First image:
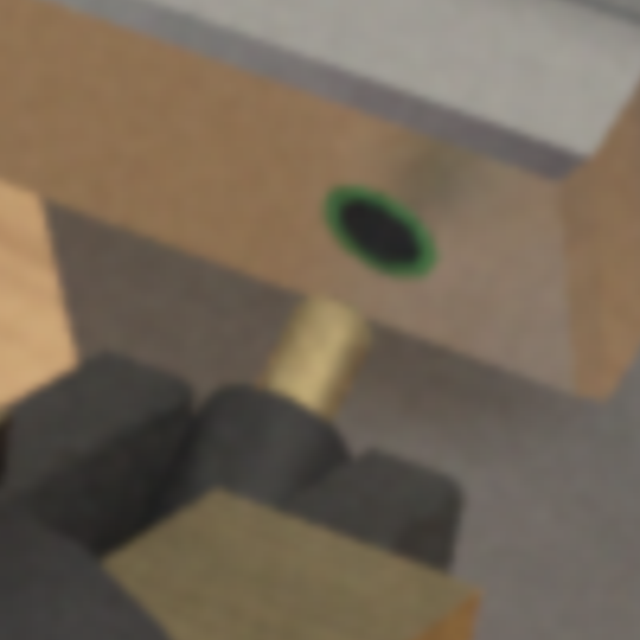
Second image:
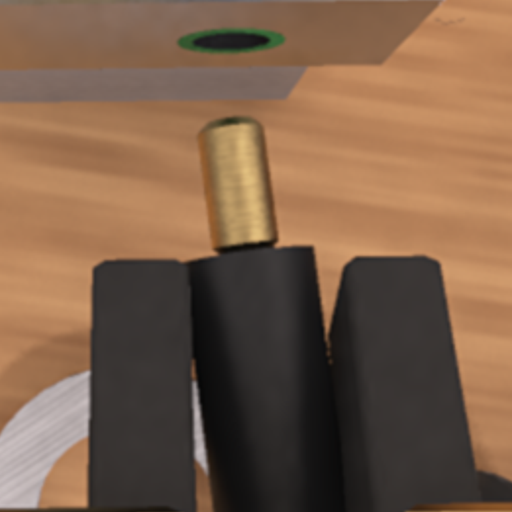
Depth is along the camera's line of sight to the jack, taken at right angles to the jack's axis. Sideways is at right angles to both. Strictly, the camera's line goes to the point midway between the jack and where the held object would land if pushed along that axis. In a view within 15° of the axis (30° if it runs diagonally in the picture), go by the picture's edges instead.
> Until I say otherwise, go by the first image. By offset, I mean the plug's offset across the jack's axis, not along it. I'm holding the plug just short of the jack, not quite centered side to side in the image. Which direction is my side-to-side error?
Rightward.
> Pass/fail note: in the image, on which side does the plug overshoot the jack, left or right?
Right
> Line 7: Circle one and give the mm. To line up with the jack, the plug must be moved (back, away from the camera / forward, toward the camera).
Forward, toward the camera, 2 mm
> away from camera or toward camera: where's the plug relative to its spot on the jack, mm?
away from camera, 2 mm
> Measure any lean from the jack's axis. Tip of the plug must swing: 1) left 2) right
2
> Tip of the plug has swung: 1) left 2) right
1
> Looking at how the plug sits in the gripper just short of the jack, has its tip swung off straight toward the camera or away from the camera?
Its tip has swung 4° away from the camera.
